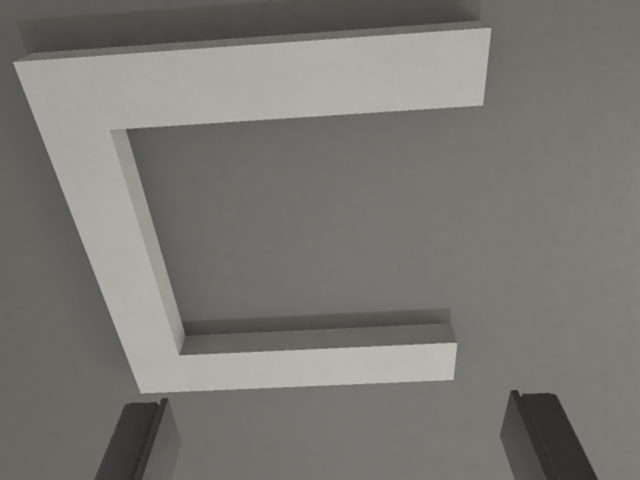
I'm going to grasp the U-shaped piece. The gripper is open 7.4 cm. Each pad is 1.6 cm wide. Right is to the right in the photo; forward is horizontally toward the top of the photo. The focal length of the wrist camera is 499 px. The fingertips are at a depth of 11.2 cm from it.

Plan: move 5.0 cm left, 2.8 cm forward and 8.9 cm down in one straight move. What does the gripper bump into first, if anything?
Nothing

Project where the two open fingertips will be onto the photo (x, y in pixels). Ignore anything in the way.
(83, 152) and (295, 145)

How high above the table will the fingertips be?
2.1 cm

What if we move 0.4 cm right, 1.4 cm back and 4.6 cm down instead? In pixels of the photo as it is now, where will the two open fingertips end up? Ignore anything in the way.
(230, 326) and (463, 320)

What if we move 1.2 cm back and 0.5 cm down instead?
(188, 433) and (488, 426)

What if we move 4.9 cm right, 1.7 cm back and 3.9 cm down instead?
(372, 350) and (613, 344)

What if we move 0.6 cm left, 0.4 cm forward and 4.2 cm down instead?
(189, 291) and (443, 284)

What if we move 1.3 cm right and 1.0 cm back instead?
(235, 448) and (548, 442)

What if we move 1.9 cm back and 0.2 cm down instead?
(190, 461) and (486, 455)

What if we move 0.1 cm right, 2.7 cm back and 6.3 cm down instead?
(233, 321) and (438, 315)

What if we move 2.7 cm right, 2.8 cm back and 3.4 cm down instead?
(300, 387) and (538, 381)
